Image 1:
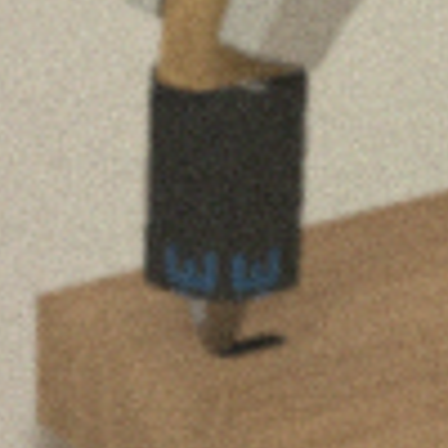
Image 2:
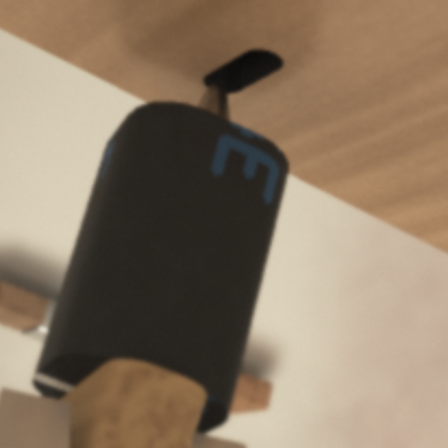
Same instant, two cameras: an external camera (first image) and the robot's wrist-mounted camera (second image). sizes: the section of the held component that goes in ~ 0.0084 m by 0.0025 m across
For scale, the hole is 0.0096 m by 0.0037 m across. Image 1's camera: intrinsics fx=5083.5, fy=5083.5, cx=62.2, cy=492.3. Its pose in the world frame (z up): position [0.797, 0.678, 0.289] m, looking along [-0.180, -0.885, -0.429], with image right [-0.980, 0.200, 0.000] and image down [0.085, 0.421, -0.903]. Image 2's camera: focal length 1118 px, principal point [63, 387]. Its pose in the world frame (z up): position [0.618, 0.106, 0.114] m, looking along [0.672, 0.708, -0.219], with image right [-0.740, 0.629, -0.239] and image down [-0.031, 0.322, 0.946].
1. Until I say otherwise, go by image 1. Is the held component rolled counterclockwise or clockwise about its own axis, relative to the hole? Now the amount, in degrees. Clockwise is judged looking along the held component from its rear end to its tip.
counterclockwise, 11°

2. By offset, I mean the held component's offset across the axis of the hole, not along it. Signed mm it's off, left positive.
3.3 mm

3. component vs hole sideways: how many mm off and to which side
3.3 mm, left

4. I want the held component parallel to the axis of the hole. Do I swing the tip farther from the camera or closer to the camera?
farther

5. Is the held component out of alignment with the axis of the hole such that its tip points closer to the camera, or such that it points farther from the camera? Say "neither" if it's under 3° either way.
closer

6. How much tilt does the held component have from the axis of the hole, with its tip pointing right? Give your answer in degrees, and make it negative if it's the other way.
-1

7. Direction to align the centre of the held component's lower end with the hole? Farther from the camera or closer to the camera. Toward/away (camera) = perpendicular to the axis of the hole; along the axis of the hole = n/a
farther

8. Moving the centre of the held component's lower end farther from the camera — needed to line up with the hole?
yes
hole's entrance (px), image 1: [248, 346]
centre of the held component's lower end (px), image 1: [218, 350]
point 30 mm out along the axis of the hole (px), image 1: [252, 92]
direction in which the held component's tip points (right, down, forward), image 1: [-0.03, 0.95, 0.31]
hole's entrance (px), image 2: [242, 72]
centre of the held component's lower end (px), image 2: [214, 89]
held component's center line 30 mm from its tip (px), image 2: [132, 384]
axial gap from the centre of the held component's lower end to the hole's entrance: 0.4 mm
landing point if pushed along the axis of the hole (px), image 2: [215, 86]
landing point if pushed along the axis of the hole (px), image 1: [218, 353]

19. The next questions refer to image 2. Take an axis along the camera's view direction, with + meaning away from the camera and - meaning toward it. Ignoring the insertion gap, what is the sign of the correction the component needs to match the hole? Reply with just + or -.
-
